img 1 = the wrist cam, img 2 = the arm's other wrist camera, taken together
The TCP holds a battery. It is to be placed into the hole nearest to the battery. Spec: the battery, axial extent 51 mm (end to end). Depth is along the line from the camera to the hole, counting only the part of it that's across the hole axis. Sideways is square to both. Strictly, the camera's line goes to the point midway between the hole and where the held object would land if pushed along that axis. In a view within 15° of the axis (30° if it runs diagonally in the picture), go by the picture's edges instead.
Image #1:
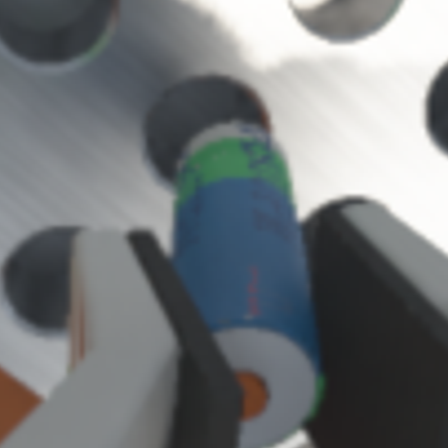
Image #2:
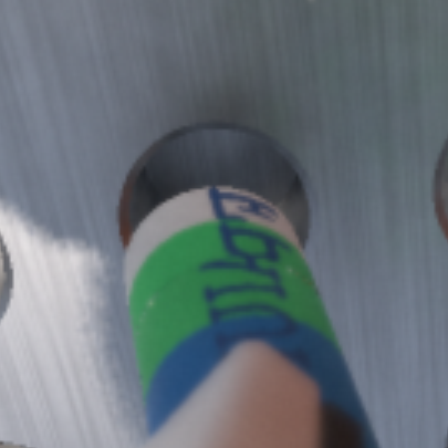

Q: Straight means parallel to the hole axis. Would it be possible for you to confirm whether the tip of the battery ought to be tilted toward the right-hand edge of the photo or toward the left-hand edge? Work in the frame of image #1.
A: It ought to be tilted toward the left-hand edge.
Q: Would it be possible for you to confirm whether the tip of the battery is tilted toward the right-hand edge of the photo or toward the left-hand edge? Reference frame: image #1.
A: It is tilted toward the right-hand edge.
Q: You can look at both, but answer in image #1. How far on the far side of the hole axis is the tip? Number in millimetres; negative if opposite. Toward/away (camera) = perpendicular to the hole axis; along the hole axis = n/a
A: 1
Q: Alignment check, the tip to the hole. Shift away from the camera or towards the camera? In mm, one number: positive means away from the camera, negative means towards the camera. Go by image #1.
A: -1
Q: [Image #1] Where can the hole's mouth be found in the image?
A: (206, 138)
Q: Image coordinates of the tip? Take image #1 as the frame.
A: (232, 175)
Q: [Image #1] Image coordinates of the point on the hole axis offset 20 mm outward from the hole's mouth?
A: (236, 194)
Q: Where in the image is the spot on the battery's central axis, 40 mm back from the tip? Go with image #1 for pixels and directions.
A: (238, 335)
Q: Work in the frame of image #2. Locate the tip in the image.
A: (213, 268)
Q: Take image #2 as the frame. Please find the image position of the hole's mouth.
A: (220, 224)
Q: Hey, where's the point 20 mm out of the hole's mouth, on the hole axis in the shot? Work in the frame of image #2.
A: (218, 329)
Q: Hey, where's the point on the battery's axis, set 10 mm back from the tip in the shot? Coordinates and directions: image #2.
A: (232, 339)
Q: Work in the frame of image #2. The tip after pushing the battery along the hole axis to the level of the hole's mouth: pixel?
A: (215, 210)
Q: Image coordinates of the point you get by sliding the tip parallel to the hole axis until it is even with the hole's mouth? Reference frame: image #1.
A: (214, 142)
